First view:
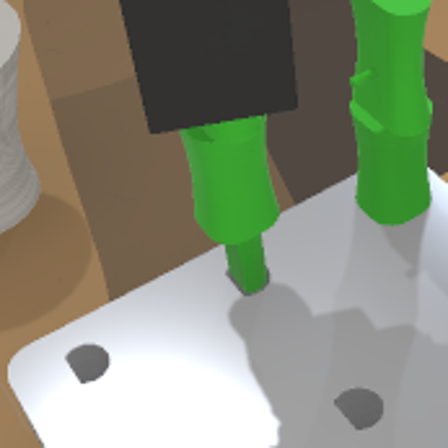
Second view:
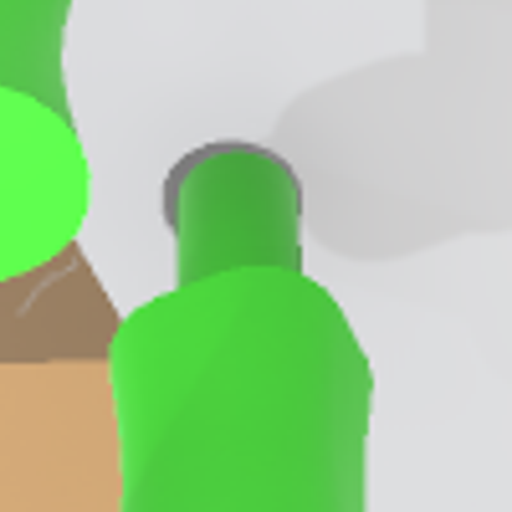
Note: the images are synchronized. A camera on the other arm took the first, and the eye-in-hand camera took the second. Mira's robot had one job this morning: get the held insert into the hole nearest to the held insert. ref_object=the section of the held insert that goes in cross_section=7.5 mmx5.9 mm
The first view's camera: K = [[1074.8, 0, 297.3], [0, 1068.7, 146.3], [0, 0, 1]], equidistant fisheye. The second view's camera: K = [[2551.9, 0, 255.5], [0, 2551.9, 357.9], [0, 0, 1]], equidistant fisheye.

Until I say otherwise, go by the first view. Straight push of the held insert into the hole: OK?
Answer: Yes. It's lined up and straight, so push it straight in.

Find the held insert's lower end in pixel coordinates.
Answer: [247, 278]

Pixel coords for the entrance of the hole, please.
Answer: [246, 277]

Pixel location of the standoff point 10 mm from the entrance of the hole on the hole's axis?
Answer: [240, 242]

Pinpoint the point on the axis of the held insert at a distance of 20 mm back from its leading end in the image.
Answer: [235, 206]

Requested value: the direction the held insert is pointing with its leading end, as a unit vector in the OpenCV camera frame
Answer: [0.07, 0.72, 0.69]

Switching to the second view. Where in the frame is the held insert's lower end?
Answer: [237, 200]

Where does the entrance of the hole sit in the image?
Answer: [231, 201]

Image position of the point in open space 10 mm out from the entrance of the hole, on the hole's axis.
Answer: [231, 291]

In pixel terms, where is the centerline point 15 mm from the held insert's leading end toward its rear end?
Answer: [240, 339]

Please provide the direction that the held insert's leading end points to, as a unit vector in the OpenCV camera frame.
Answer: [-0.02, -0.58, 0.81]

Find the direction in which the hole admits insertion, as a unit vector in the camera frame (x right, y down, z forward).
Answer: [-0.01, -0.59, 0.81]

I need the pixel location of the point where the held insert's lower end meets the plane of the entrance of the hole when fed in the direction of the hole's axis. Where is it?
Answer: [237, 198]

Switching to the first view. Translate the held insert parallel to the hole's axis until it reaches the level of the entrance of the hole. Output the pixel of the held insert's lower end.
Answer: [248, 279]
